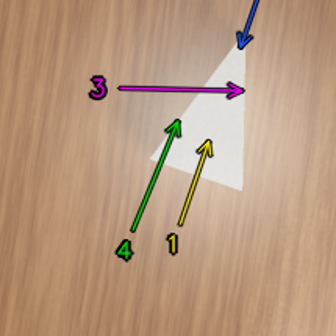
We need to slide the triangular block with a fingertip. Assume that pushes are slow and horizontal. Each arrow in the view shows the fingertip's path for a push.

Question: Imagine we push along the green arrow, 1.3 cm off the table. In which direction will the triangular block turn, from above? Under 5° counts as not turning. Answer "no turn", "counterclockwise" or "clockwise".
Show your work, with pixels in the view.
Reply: The push goes from (132, 230) to (177, 121).
In the view, it goes mostly up.
The center of mass is at (212, 127).
The push's line passes left of the center of mass.
Pushing up, left of the center of mass, turns it clockwise.
Answer: clockwise
